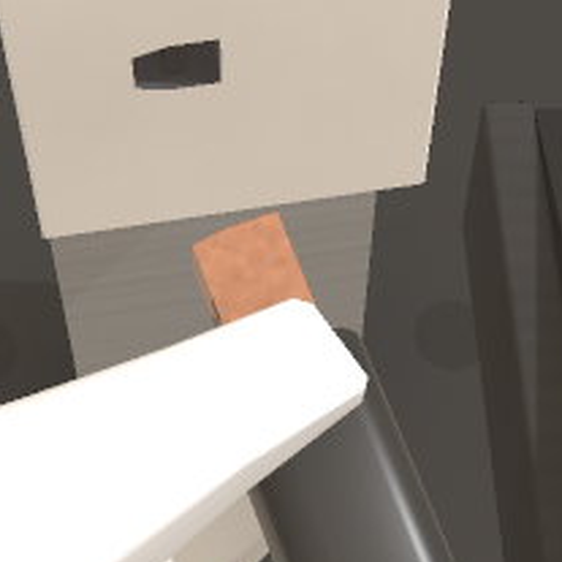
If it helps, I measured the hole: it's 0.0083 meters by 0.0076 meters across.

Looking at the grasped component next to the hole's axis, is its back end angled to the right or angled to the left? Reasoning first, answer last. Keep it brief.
Tip at (234, 242)
20 mm back along its center line: (322, 463)
If it were straight, that would be at (274, 476)
The difference has a component of 49.7 px to the right
At about 12.75 px/mm, that's 49.7 / 12.75 = 3.9 mm
Its back end leans asin(3.9 / 20) = 11° that way, so its tip points to the left
Final answer: right
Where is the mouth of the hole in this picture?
(177, 67)
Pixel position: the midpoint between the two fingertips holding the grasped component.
(336, 380)
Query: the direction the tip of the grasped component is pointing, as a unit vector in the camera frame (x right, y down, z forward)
[-0.32, -0.82, 0.47]
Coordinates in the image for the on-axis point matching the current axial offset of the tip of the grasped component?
(206, 244)
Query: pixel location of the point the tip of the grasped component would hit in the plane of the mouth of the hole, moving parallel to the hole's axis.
(203, 65)
